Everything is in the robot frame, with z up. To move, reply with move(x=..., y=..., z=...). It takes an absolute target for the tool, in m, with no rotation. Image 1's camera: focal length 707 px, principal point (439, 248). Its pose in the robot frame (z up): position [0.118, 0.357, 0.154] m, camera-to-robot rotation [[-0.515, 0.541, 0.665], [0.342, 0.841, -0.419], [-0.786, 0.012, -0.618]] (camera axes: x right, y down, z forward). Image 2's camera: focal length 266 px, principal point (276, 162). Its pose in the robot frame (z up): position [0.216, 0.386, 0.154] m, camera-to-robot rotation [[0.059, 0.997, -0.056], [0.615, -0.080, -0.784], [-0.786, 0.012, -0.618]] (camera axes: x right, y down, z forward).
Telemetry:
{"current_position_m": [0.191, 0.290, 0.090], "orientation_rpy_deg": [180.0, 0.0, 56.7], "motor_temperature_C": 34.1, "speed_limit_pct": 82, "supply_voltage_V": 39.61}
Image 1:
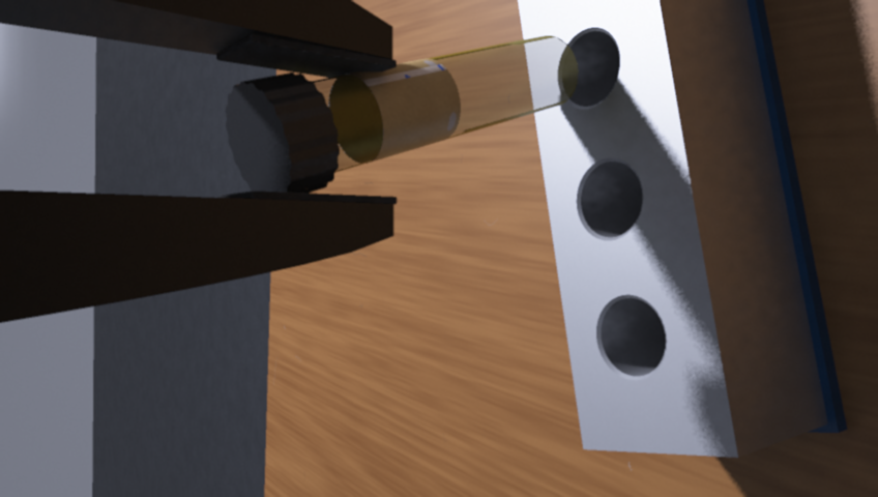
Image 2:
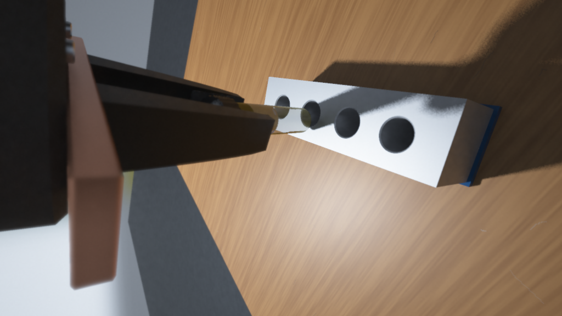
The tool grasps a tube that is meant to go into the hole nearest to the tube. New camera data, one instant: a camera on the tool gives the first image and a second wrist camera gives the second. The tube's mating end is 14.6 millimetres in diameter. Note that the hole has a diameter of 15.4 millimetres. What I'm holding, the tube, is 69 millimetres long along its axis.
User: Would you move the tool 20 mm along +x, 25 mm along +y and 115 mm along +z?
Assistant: move(x=0.211, y=0.315, z=0.205)
